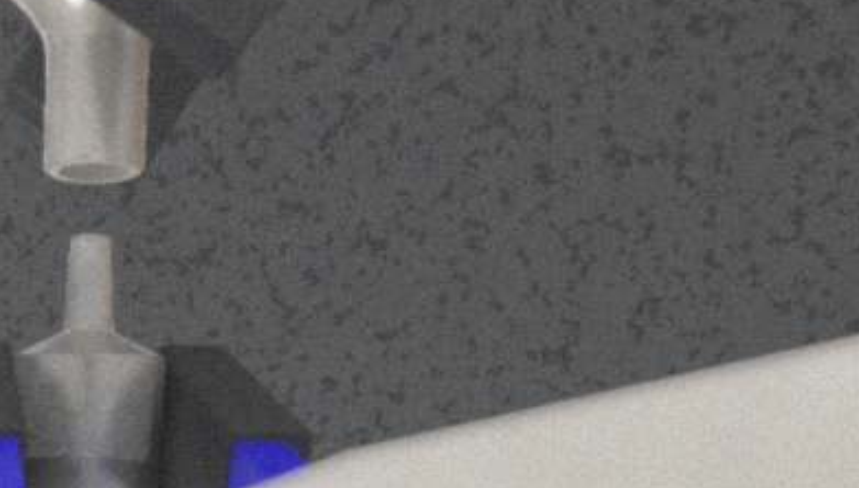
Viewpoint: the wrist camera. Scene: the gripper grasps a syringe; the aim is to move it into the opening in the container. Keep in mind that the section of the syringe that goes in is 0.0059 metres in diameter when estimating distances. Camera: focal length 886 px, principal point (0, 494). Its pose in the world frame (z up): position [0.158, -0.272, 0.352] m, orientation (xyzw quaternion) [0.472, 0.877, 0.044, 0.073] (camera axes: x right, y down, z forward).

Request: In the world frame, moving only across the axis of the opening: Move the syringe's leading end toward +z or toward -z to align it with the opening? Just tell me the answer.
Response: +z

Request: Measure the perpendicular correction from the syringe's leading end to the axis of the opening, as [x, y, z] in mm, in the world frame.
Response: [-0.3, -0.2, 8.9]

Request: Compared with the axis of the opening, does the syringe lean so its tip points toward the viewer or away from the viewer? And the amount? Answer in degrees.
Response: 0.0 degrees

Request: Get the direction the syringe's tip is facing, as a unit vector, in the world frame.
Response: [-0.85, -0.53, -0.04]

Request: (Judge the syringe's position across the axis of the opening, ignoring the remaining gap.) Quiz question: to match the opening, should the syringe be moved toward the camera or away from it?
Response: Toward it
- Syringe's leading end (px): (91, 237)
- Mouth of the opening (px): (93, 172)
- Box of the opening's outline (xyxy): [57, 162, 130, 181]
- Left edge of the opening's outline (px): (57, 172)
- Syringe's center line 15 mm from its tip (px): (87, 369)
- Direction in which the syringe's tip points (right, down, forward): [0.02, -0.99, -0.11]

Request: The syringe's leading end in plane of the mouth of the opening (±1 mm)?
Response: No
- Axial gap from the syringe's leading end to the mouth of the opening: 5 mm
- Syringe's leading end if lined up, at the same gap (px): (92, 222)
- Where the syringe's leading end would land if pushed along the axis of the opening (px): (92, 191)
